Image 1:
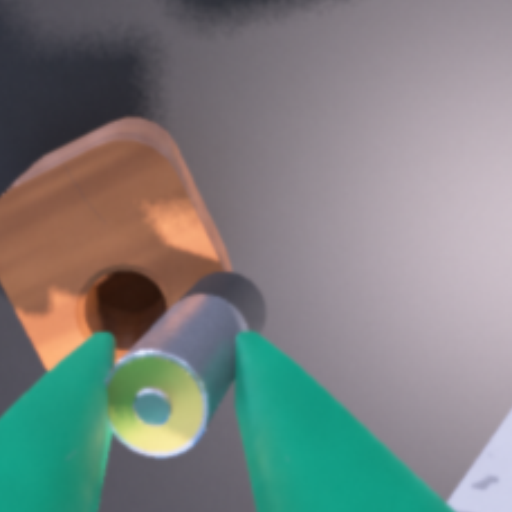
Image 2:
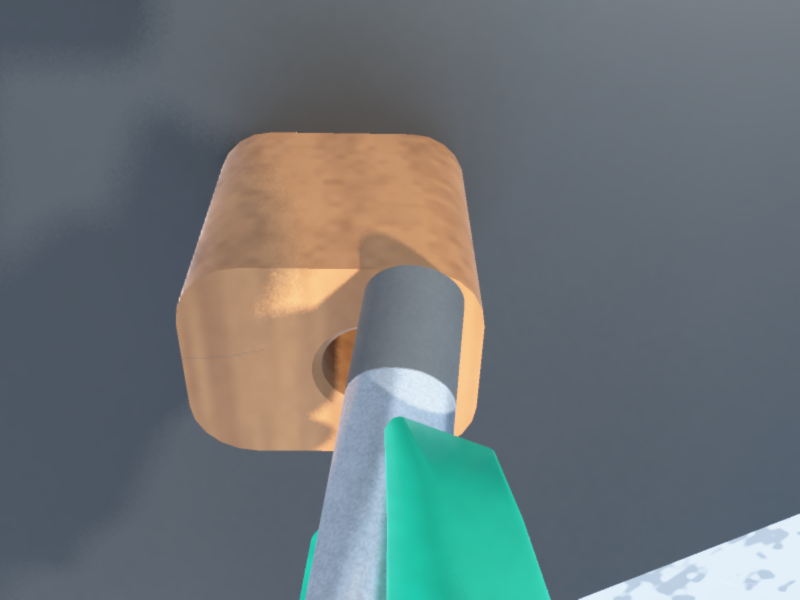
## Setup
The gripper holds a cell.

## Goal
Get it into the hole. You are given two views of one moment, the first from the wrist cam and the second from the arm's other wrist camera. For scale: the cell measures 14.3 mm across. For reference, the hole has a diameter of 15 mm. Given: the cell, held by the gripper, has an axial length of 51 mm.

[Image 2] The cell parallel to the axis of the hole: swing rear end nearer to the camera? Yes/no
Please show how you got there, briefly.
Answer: If it were straight, the cell would be seen about 36° from end-on
It's seen about 48° from end-on
Its rear end leans 48 - 36 = 12° further from the camera, so its tip points nearer to the camera
Final answer: yes
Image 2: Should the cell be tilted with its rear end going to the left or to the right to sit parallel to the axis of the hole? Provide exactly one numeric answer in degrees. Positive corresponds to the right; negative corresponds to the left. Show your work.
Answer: Tip at [414, 298]
30 mm back along its center line: [388, 484]
If it were straight, that would be at [421, 454]
The difference has a component of 32.2 px to the left
At about 8.63 px/mm, that's 32.2 / 8.63 = 3.7 mm
Its rear end leans asin(3.7 / 30) = 7° that way, so its tip points to the right
Final answer: 7
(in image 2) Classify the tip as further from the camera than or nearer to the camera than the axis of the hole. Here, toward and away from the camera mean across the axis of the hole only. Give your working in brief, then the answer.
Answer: Image 2: tip at [414, 298], hole at [369, 371]
Image 1: tip at [225, 310], hole at [125, 312]
Let g be the gap along the axis, d the offset away from image 2's camera, and s the offset to the right in image 2
s ≈ 6.7 mm
In image 2 it looks -10.3 mm out along the axis: 0.65 g + 0.76 d - 0.03 s = -10.3
In image 1 it looks 17.2 mm across the axis (right is positive): -0.81 d + 0.59 s = 17.2
Solving: g = 3.6 mm, d = -16.4 mm
Final answer: nearer
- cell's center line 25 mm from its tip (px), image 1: [195, 350]
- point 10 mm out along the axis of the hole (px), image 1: [122, 329]
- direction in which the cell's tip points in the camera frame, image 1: [0.29, -0.23, 0.93]
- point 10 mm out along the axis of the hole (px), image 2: [368, 416]
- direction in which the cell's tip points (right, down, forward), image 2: [0.11, -0.74, 0.66]
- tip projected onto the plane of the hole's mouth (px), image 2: [413, 284]
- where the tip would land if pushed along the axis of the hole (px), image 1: [224, 305]
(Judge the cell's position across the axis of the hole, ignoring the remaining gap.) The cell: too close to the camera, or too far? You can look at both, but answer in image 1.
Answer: Too close
